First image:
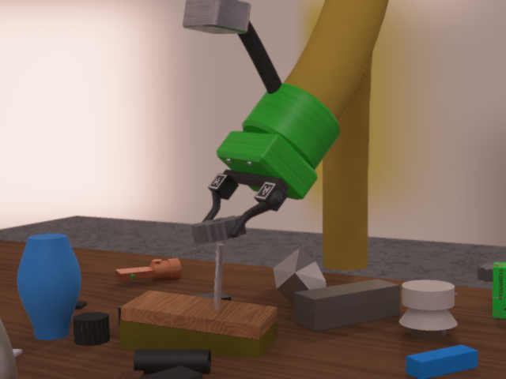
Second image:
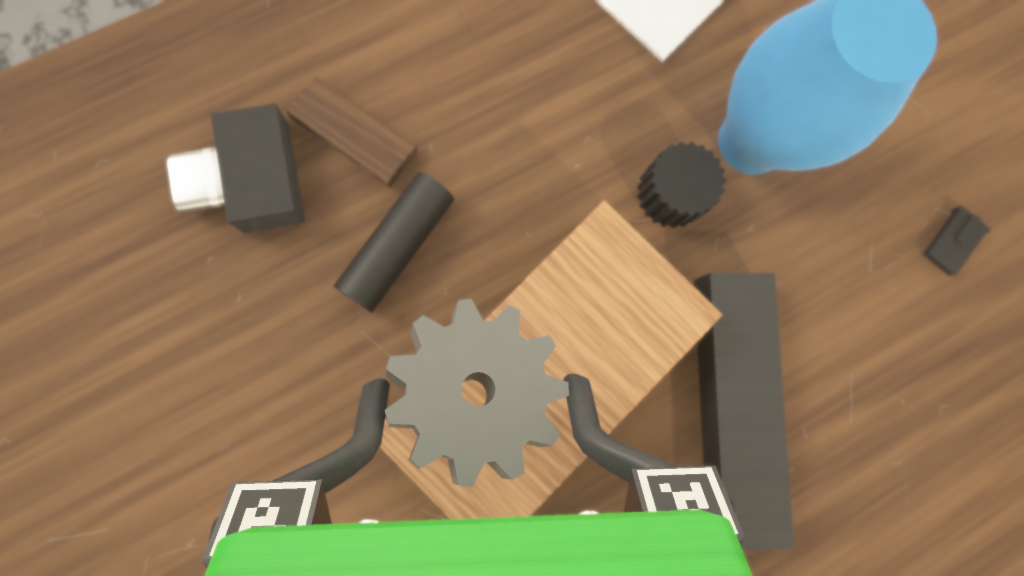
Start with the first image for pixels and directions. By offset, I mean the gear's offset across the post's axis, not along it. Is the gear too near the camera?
Yes
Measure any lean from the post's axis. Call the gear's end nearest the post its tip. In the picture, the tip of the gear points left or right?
right
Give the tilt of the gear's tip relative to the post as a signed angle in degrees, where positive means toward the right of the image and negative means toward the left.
+14°
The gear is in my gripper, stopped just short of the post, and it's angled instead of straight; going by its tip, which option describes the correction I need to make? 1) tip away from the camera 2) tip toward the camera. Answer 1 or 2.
1
